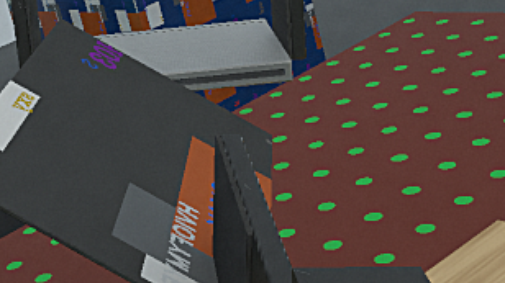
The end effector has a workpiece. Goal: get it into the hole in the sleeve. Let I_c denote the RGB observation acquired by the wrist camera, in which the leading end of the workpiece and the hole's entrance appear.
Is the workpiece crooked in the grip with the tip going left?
No
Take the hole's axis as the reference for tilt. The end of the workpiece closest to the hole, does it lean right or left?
It leans right.
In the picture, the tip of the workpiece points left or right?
right
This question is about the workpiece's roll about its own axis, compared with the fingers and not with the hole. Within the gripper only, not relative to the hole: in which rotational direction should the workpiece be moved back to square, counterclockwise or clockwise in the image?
Counterclockwise
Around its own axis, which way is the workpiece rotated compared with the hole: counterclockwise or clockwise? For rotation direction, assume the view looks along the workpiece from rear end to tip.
Clockwise
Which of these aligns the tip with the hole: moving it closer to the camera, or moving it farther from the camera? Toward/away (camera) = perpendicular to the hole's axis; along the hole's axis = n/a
Farther
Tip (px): (165, 77)
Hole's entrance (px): (165, 83)
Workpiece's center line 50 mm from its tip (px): (135, 165)
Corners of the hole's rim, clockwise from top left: (48, 92), (281, 68), (282, 75), (49, 99)
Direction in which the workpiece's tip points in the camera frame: [0.18, -0.27, 0.95]
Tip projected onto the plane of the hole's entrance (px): (164, 72)
